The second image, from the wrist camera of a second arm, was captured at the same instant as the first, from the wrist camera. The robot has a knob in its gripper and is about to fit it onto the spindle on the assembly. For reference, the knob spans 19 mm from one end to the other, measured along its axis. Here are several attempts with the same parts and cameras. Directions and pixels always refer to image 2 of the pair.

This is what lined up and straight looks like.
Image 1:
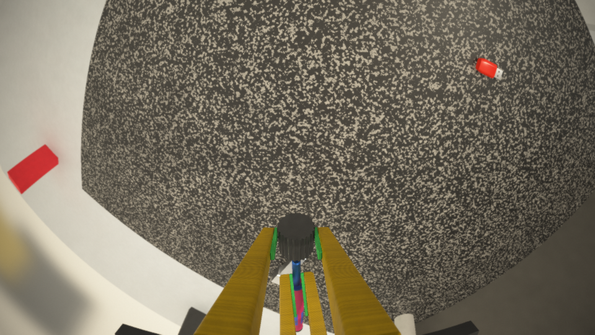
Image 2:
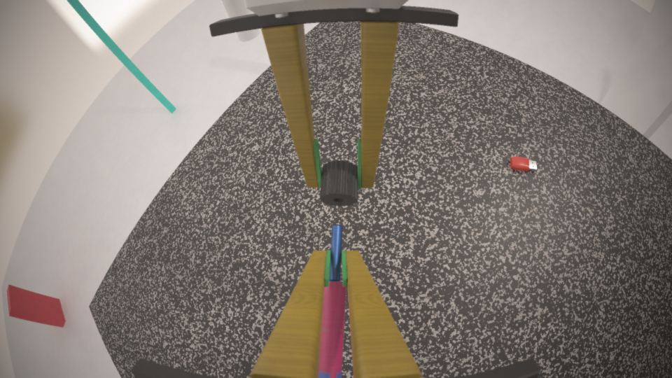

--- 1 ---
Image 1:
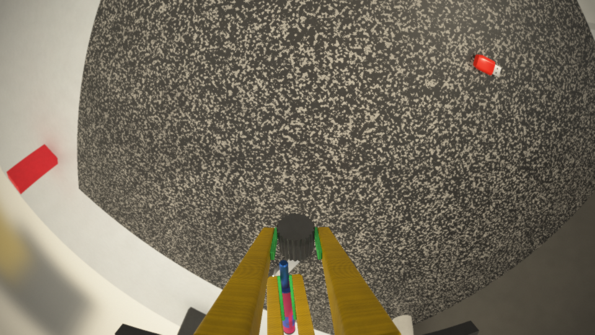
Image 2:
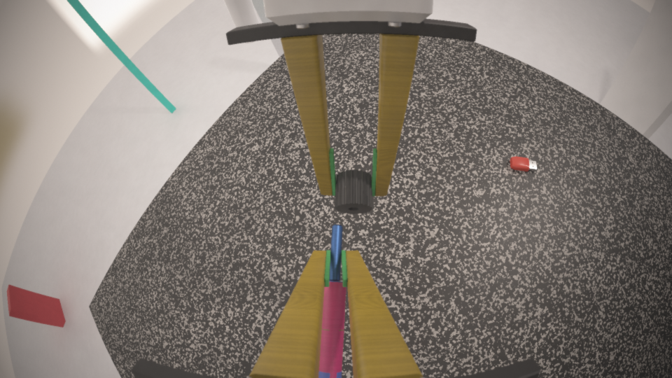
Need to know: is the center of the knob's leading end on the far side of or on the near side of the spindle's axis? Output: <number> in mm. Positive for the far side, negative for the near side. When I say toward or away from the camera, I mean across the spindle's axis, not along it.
+4
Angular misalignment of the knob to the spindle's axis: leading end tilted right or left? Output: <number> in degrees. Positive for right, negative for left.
+1.5
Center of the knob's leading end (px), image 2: (353, 209)
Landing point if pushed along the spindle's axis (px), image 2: (353, 227)

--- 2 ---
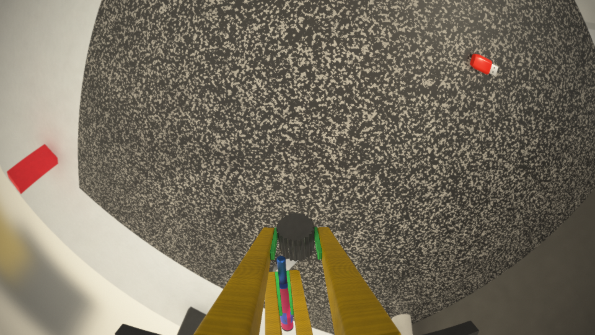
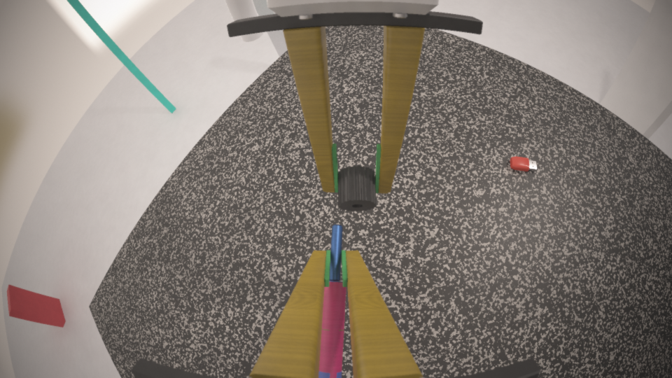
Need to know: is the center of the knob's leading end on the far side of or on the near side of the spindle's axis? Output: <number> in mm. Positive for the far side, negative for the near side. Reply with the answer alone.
0
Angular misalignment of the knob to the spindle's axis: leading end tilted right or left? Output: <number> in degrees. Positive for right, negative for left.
+2.8
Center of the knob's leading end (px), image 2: (357, 206)
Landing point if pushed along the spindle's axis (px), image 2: (356, 225)

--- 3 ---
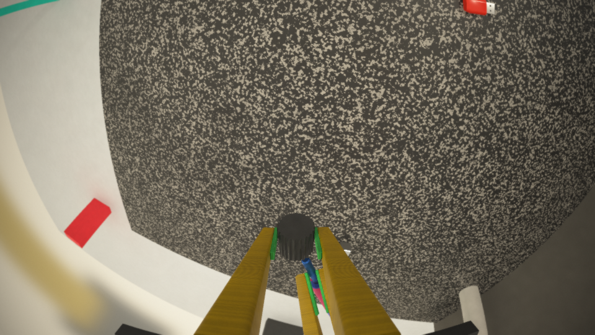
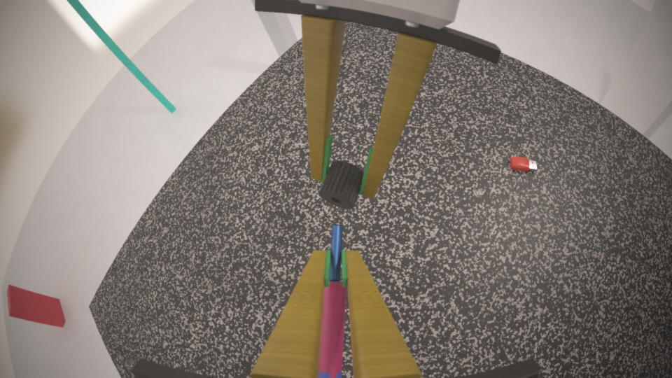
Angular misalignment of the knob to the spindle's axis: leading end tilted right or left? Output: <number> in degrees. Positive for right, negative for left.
-18.0
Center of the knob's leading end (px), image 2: (336, 200)
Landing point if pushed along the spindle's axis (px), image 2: (334, 225)

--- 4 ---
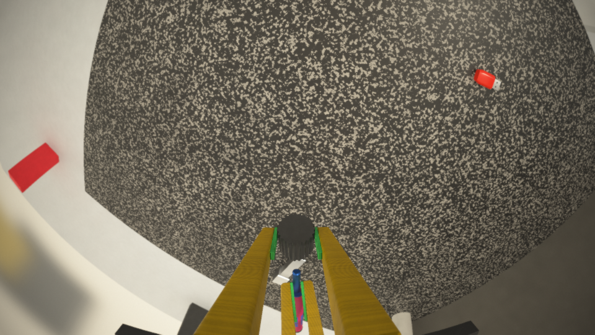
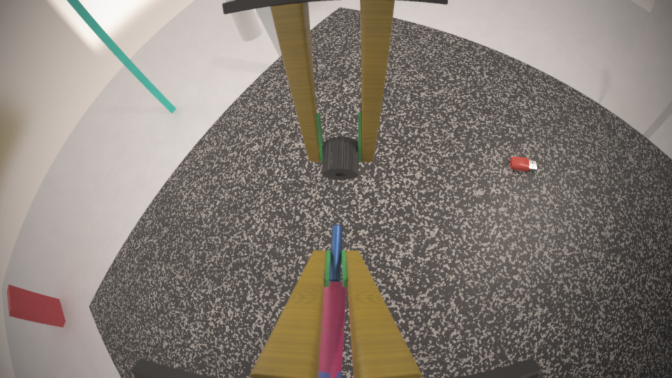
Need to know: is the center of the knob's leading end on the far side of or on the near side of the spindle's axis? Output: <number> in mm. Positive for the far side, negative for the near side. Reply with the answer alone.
0
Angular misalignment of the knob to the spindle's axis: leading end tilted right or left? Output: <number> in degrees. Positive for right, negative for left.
+0.8
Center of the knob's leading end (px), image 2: (340, 174)
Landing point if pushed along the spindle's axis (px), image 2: (337, 225)
